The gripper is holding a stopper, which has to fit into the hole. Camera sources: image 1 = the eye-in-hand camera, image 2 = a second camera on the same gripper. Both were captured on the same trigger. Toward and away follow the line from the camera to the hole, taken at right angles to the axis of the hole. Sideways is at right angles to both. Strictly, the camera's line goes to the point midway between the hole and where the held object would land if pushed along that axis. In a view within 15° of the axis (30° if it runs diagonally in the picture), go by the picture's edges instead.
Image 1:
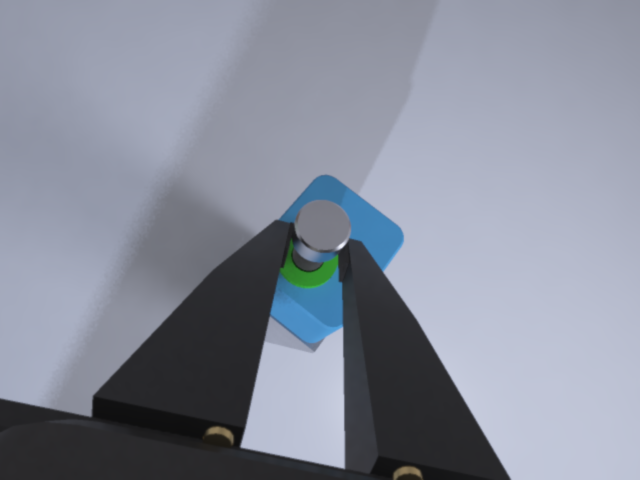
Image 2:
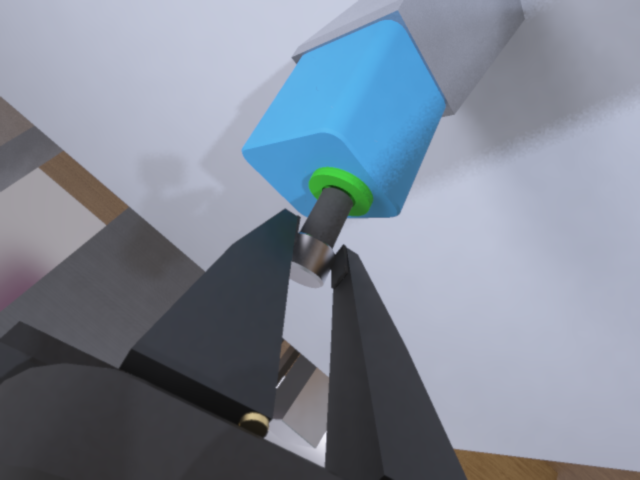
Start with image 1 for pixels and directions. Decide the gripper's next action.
It's lined up and straight, so push it straight in.
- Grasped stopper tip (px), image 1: (308, 255)
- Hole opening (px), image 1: (308, 255)
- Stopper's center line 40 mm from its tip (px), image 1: (323, 225)
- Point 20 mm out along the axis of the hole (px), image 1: (314, 242)
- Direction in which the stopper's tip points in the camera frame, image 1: [-0.17, 0.32, 0.93]
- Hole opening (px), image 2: (338, 196)
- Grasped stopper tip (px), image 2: (337, 198)
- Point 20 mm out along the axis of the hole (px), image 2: (320, 232)
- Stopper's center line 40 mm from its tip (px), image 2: (298, 273)
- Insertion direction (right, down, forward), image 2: [0.42, -0.83, 0.38]
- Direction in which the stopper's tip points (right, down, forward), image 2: [0.42, -0.83, 0.38]
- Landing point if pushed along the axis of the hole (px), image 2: (338, 196)
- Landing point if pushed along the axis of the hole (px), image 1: (308, 255)
